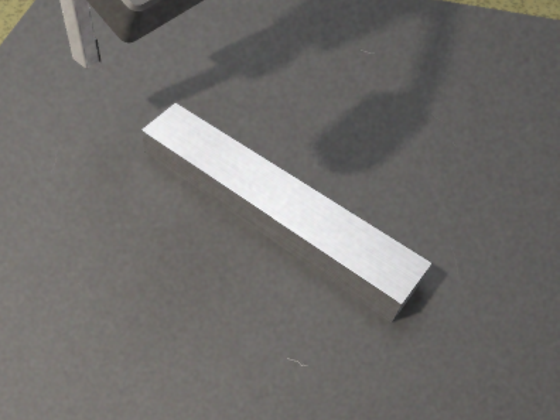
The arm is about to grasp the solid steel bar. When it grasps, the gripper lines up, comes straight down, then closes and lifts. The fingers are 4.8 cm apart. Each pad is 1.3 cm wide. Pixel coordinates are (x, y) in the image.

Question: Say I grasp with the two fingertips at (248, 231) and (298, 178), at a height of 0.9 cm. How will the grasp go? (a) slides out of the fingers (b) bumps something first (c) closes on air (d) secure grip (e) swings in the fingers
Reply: d
